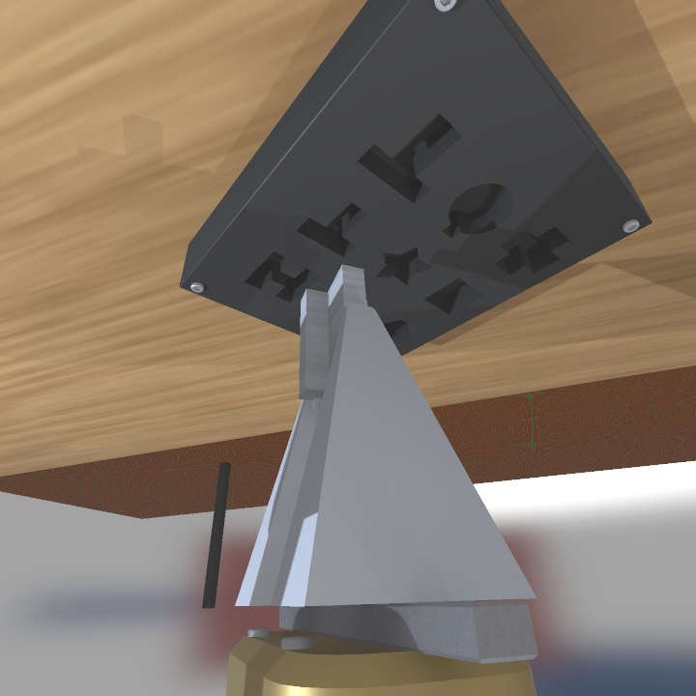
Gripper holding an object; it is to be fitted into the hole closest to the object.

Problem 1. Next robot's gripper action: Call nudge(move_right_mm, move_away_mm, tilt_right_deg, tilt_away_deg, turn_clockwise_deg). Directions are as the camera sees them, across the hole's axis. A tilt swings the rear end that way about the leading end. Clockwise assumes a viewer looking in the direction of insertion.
nudge(0.0, 0.0, -1, 1, 20)
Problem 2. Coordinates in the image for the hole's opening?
[339, 227]
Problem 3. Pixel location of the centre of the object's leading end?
[341, 288]
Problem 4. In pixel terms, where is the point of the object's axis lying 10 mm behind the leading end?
[342, 313]
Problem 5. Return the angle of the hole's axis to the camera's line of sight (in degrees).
44°
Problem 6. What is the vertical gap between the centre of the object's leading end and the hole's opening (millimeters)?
27 mm
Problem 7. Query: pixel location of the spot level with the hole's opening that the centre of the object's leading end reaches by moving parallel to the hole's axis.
[339, 227]
